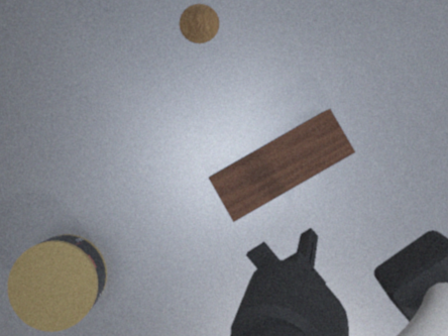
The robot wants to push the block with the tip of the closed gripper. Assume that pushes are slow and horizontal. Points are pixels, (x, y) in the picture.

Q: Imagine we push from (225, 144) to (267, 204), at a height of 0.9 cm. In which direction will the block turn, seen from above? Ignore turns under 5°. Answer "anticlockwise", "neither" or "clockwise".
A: anticlockwise
